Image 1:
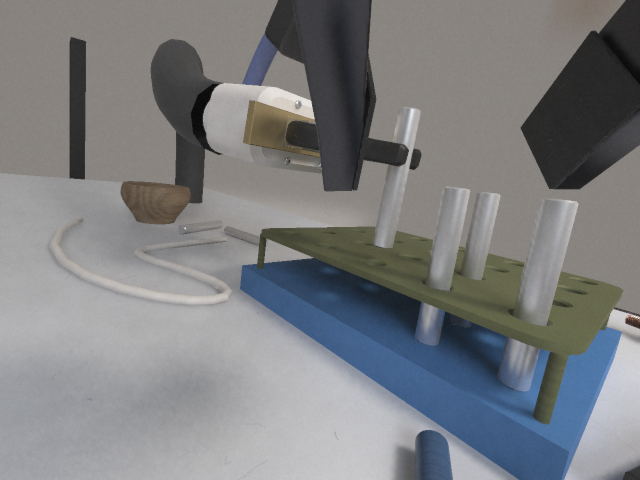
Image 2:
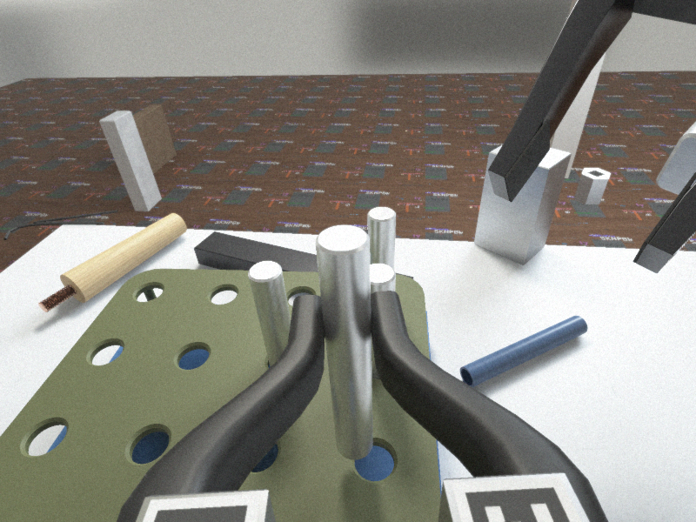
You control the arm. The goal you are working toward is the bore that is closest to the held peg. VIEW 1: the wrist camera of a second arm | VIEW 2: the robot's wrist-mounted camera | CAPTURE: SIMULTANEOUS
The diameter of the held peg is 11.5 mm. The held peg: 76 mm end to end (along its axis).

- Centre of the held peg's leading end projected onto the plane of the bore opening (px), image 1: (379, 261)
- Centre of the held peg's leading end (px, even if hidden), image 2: (354, 443)
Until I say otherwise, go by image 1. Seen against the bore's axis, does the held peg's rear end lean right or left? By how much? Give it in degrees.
2° right
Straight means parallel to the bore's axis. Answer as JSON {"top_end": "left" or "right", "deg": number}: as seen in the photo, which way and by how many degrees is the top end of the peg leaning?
{"top_end": "right", "deg": 2}
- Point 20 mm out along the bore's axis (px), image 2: (373, 424)
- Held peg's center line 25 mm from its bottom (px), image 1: (391, 203)
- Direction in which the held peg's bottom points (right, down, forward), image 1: [-0.15, 0.97, 0.19]
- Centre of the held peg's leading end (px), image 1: (382, 246)
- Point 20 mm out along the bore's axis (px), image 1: (379, 227)
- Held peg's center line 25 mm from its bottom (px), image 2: (351, 392)
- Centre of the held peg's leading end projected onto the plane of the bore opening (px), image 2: (355, 458)
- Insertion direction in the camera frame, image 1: [-0.13, 0.98, 0.17]
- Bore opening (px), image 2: (374, 459)
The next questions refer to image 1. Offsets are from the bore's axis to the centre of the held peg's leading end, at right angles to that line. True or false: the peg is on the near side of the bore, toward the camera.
False
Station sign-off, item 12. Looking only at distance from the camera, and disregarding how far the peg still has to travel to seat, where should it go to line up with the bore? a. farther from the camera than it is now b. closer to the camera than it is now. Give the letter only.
b
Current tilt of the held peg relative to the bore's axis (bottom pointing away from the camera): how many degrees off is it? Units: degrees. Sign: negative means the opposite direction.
1
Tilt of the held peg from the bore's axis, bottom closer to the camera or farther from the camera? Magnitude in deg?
1° farther
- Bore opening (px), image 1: (373, 262)
